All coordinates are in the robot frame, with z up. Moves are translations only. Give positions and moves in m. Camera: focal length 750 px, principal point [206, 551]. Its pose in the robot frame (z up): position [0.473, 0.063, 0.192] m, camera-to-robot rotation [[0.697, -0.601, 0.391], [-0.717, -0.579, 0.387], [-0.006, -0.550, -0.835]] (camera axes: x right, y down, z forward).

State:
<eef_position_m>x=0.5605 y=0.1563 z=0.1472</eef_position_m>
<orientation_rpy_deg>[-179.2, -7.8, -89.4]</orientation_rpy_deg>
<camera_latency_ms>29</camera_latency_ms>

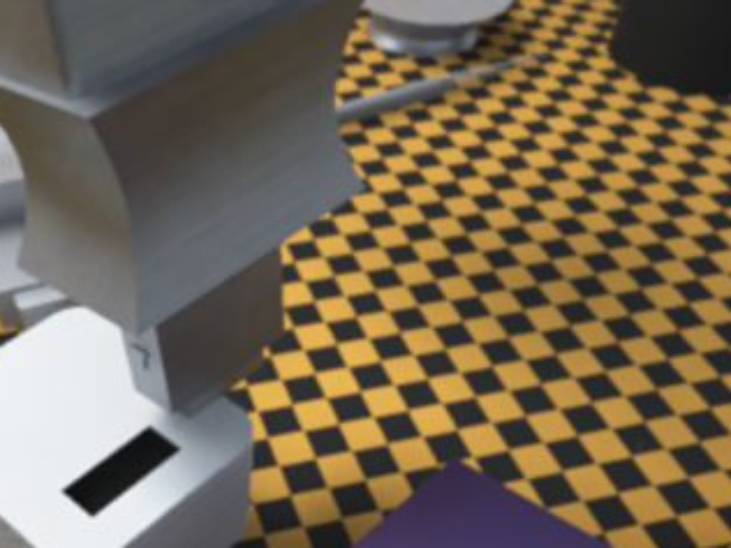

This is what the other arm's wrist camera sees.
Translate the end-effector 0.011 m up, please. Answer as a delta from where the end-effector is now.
x=0.0000 y=0.0000 z=0.0110
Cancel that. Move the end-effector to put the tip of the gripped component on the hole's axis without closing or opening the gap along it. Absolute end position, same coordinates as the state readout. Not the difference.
x=0.5307 y=0.1537 z=0.1472
